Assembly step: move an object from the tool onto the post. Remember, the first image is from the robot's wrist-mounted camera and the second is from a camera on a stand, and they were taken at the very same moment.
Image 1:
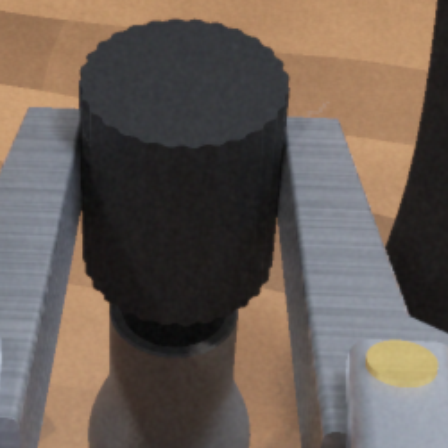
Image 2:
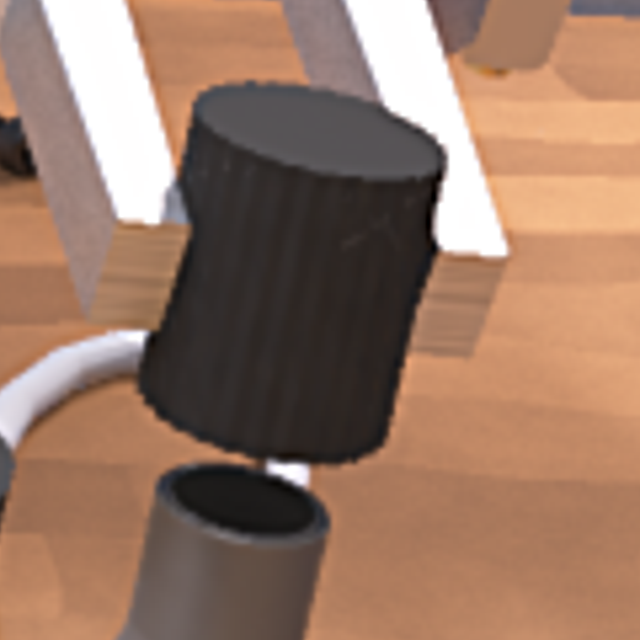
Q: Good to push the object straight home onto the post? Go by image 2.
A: Yes. It's lined up and straight, so slide it straight on.
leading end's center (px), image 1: [177, 253]
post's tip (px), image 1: [173, 306]
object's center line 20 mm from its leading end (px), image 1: [183, 98]
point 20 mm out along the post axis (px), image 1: [179, 161]
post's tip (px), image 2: [243, 500]
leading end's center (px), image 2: [261, 407]
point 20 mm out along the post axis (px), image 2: [297, 254]
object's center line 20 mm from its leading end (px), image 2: [316, 157]
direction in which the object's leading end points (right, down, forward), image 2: [-0.18, 0.95, 0.27]
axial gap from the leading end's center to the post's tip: 7.6 mm
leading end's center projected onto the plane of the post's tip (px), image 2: [241, 500]
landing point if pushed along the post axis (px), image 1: [175, 306]
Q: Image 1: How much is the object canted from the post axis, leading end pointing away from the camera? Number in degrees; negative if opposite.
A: 0
